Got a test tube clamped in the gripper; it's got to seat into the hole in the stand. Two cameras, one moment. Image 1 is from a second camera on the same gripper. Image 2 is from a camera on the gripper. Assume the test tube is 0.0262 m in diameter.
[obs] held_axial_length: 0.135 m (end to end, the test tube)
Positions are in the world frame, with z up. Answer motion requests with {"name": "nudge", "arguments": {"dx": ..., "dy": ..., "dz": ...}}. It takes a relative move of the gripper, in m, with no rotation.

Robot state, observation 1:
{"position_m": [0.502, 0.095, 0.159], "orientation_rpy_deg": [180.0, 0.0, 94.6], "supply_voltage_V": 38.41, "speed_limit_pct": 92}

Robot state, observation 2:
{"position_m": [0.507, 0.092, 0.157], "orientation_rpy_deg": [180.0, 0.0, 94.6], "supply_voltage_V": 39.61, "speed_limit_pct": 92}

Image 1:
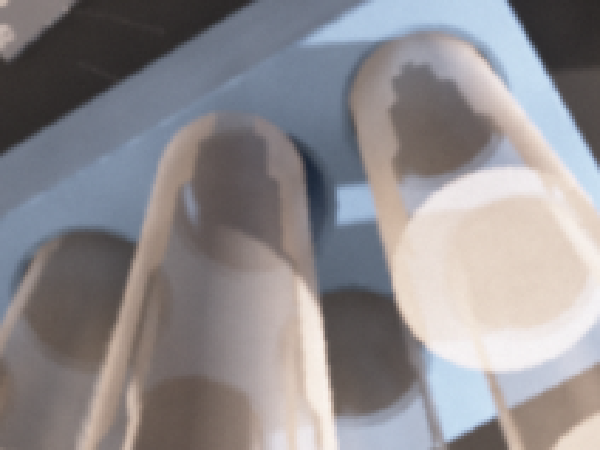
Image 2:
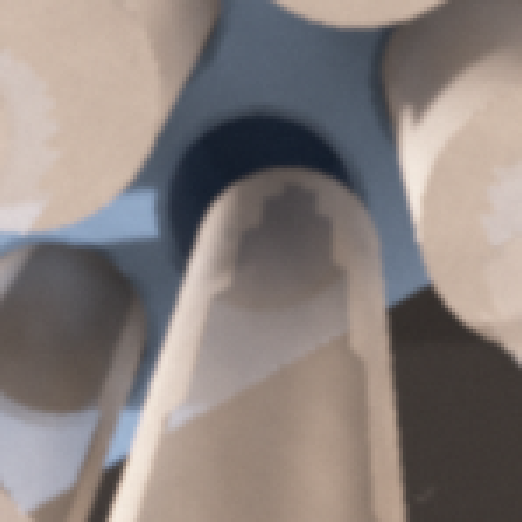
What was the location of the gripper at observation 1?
[0.502, 0.095, 0.159]
